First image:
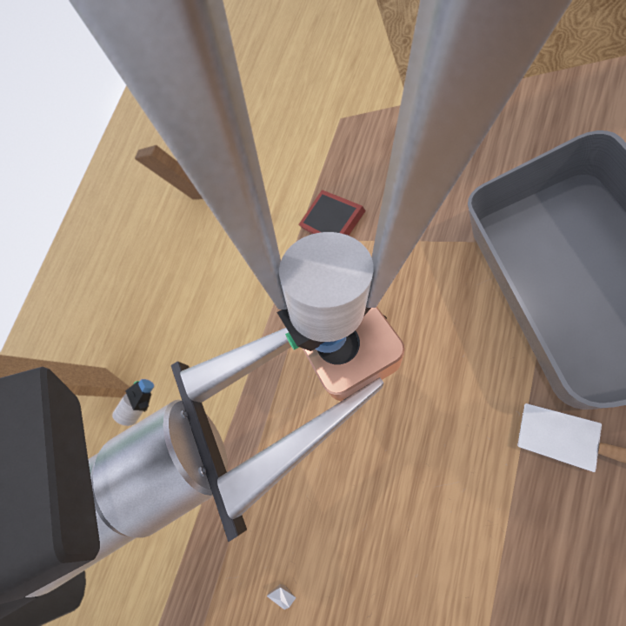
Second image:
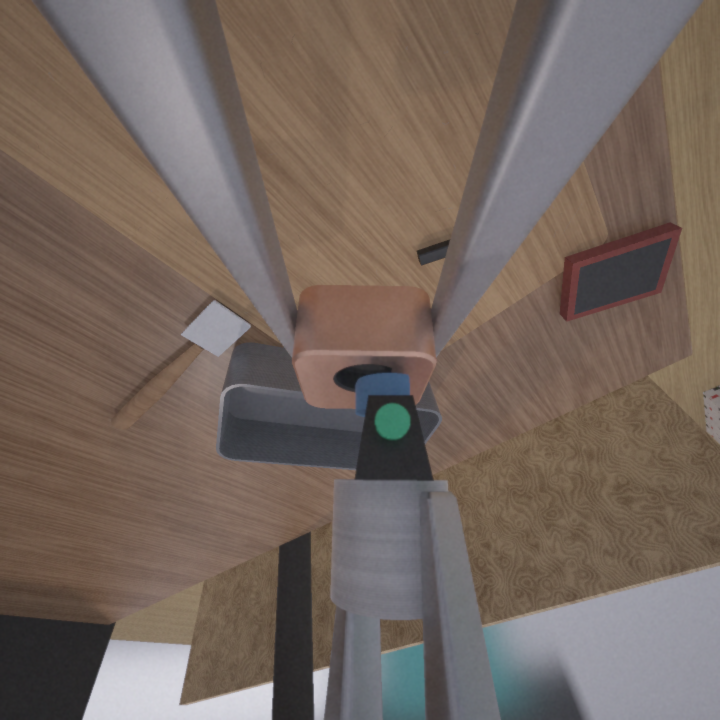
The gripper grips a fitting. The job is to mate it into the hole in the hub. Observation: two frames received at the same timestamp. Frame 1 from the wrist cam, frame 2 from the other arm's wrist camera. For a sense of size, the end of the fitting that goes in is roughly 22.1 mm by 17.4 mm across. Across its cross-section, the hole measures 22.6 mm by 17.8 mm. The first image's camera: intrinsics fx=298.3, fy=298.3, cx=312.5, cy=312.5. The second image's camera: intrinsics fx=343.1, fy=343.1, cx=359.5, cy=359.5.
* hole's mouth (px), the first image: (337, 343)
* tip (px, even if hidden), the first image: (327, 334)
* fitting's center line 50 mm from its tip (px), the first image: (326, 285)
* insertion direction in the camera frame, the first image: [0.19, 0.40, 0.90]
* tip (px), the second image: (388, 381)
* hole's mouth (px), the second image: (368, 380)
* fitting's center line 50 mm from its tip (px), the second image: (391, 546)
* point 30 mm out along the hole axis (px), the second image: (368, 468)
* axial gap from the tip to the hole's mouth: 2 mm
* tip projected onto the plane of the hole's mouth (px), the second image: (387, 376)
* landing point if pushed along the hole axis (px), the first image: (327, 335)
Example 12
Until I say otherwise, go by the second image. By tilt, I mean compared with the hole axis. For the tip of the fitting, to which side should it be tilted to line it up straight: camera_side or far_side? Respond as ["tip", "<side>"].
["tip", "far_side"]
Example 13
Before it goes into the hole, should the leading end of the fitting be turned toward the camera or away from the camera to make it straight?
away
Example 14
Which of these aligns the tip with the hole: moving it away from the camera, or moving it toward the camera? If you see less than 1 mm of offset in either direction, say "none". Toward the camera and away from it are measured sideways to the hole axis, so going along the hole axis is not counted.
away
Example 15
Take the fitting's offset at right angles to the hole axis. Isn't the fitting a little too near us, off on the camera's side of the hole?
Yes
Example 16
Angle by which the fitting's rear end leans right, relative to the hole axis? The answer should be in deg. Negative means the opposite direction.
-0.4
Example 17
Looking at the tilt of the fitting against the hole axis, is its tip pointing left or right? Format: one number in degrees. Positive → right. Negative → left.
0.4
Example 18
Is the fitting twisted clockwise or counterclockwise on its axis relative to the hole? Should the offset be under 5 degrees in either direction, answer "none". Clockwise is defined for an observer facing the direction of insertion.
none
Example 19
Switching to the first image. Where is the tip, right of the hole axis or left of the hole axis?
left
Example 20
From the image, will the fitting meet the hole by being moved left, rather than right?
No
